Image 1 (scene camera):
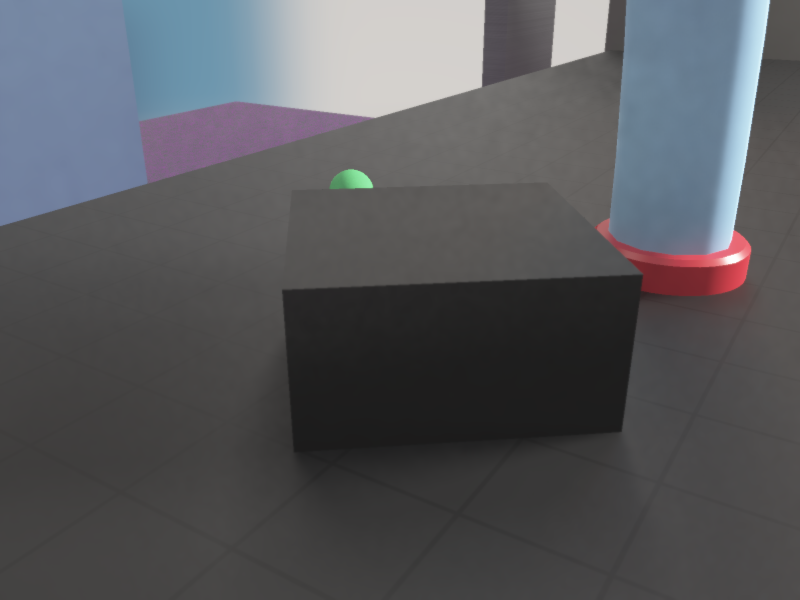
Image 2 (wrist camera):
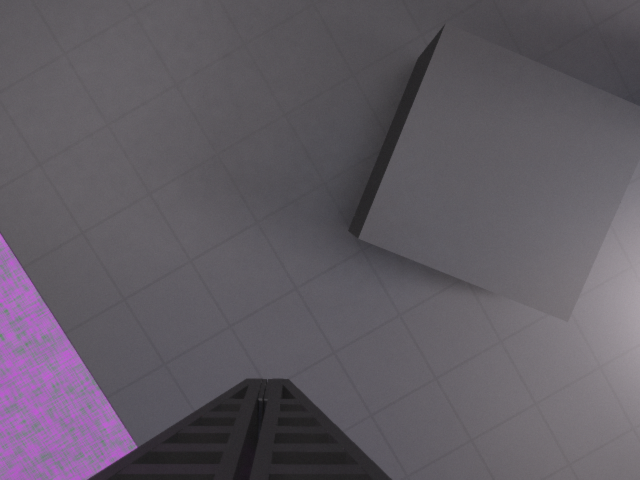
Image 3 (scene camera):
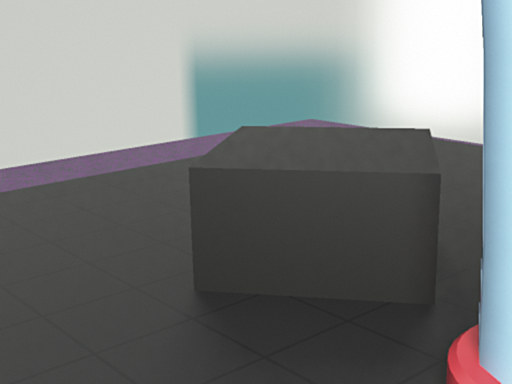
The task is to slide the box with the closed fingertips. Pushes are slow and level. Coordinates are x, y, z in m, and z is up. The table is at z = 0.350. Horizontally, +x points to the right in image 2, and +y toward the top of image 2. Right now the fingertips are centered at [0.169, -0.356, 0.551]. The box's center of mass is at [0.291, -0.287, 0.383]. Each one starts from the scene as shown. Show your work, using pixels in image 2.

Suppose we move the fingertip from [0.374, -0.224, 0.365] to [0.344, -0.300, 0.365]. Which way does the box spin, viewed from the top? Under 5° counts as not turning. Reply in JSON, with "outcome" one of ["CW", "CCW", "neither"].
Center of mass: [486, 179]
Path: [606, 83] to [555, 200]
Looking along the push, its line passes 0.054 m left of the center of mass.
Pushing on the left turns it clockwise.
Answer: {"outcome": "CW"}

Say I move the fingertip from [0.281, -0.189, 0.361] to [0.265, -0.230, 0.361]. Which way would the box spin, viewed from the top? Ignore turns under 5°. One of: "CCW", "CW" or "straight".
Center of mass: [486, 179]
Path: [462, 28] to [436, 92]
Looking along the push, its line passes 0.045 m right of the center of mass.
Pushing on the right turns it counterclockwise.
Answer: CCW

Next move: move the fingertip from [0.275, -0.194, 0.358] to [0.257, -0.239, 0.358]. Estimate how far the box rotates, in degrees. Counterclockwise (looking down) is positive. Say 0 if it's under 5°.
Center of mass: [486, 179]
Path: [452, 37] to [423, 108]
Looking along the push, its line passes 0.049 m right of the center of mass.
Pushing on the right turns it counterclockwise.
Answer: 21

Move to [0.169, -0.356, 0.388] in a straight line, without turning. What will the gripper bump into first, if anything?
Path of the gripper's tip: [267, 403] to [288, 293]
Height above the table: 0.201 m to 0.038 m
Nothing is in the way.
Answer: Nothing

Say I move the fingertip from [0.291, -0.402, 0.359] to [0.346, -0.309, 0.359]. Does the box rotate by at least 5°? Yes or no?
Center of mass: [486, 179]
Path: [468, 351] to [553, 215]
Looking along the push, its line passes 0.059 m right of the center of mass.
Pushing on the right turns it counterclockwise.
Answer: Yes

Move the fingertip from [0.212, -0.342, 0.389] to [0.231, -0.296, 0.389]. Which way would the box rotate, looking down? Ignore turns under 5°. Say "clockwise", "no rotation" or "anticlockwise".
Center of mass: [486, 179]
Path: [358, 271] to [389, 194]
Looking along the push, its line passes 0.053 m left of the center of mass.
Pushing on the left turns it clockwise.
Answer: clockwise
